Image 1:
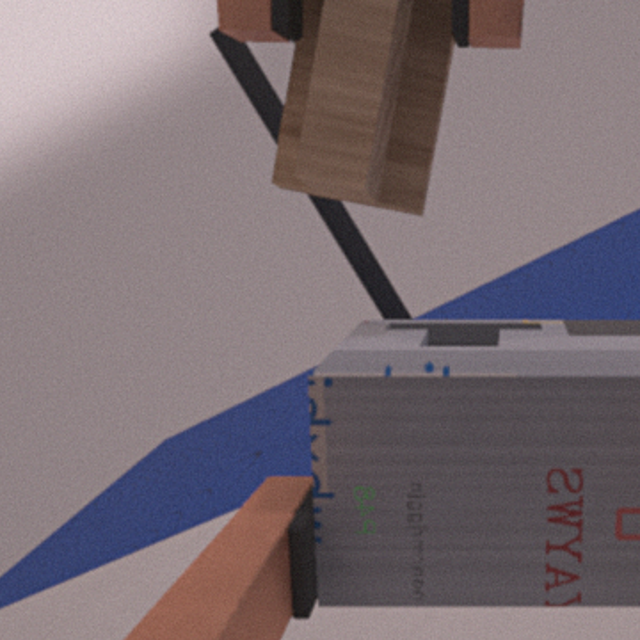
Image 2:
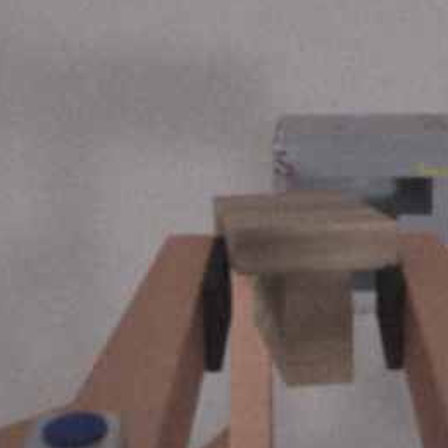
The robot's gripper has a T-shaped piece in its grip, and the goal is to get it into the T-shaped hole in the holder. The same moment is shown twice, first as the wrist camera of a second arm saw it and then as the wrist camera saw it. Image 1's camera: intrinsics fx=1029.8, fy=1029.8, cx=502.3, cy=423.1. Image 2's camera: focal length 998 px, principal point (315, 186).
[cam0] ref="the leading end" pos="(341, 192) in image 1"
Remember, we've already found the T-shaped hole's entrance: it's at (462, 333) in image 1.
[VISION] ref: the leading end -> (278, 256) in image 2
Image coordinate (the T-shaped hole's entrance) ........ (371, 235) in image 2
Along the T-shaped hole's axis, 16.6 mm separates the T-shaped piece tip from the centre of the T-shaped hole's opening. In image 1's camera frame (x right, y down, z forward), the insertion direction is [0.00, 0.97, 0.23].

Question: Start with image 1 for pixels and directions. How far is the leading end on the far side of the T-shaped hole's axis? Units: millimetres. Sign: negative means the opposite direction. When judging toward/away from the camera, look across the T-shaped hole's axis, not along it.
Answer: 3.3
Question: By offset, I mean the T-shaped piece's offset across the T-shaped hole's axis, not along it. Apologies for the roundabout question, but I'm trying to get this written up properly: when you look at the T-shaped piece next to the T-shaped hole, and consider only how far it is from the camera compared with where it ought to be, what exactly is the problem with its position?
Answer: It's too far from the camera
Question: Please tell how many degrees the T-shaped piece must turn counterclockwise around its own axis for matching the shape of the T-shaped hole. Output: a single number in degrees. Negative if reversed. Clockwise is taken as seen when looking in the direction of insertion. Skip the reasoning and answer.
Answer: 0
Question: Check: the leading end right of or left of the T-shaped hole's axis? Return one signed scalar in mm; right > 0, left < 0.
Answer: -14.1
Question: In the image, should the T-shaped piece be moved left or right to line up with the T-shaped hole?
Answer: Right
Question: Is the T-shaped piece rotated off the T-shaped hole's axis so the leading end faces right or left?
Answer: left
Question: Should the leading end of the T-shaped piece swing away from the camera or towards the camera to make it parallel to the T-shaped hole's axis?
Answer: away
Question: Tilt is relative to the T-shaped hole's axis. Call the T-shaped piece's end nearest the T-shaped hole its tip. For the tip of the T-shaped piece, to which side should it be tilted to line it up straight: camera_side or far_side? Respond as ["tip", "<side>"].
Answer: ["tip", "far_side"]
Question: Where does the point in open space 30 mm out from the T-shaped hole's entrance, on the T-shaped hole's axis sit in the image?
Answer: (460, 72)
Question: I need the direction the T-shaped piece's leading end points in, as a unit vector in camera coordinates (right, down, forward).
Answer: [-0.19, 0.98, 0.08]
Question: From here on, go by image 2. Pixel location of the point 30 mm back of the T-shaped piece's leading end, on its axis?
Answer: (314, 300)
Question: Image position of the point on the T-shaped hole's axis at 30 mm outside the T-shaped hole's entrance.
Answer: (381, 302)
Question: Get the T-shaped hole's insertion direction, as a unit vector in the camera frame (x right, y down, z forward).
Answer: [0.01, -0.25, 0.97]
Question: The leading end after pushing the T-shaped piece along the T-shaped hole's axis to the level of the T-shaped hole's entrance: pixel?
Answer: (282, 223)
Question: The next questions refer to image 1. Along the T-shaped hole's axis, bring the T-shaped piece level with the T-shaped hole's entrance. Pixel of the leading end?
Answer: (346, 331)
